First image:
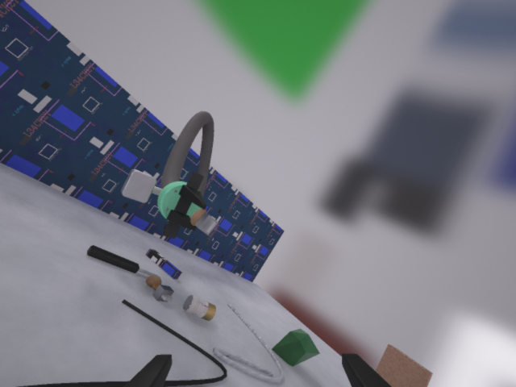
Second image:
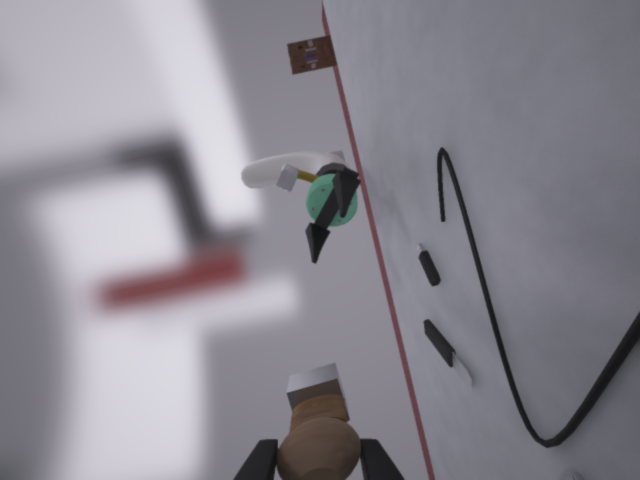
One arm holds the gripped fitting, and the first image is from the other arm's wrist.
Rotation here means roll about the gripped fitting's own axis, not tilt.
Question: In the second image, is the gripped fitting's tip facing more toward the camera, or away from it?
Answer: away
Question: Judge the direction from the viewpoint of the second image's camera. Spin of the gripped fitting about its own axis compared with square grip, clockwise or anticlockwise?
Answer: anticlockwise
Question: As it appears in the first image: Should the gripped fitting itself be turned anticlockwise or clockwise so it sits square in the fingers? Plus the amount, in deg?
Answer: anticlockwise, 16 degrees
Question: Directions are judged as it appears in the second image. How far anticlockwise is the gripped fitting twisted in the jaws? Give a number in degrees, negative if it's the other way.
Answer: 16
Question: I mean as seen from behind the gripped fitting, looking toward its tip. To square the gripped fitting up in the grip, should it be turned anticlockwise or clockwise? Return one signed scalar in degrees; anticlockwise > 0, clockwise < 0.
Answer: -16
